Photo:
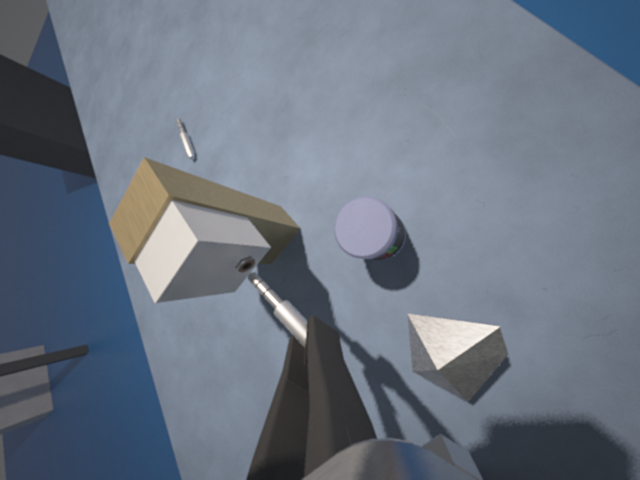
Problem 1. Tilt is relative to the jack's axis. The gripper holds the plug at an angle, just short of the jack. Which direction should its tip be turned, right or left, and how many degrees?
Right, 6 degrees
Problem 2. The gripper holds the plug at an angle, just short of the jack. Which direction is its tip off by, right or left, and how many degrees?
Left, 6 degrees
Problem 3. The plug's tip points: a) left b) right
a
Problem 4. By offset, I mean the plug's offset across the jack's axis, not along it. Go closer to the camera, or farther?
Farther.
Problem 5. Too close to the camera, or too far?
Too close.
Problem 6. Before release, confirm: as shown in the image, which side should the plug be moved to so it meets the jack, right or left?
Right
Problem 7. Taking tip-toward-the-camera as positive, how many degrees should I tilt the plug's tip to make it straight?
3 degrees
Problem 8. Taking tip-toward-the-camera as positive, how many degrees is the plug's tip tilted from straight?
-3 degrees
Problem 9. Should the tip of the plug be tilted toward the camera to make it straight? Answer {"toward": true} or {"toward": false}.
{"toward": true}
